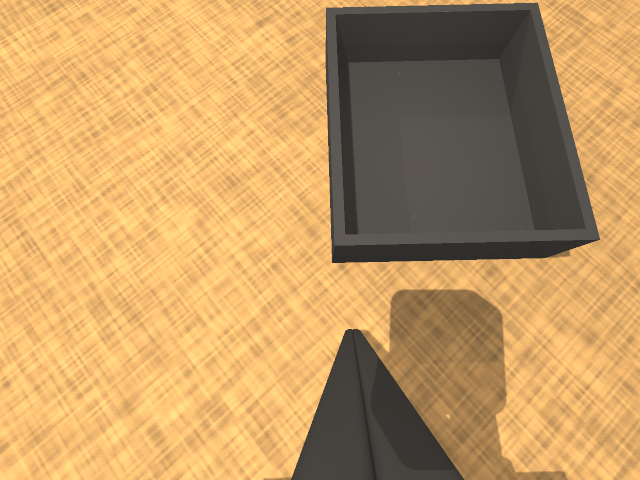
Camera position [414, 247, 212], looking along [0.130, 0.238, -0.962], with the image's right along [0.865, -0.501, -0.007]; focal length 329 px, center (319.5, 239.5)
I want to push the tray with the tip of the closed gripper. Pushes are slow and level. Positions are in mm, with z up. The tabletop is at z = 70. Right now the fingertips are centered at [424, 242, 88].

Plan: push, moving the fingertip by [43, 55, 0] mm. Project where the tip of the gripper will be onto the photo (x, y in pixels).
[371, 161]

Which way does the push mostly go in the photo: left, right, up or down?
up

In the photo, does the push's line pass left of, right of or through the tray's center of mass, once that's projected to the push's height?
Left of it

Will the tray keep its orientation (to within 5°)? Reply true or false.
false

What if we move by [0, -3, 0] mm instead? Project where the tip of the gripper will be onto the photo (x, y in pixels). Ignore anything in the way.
[356, 339]
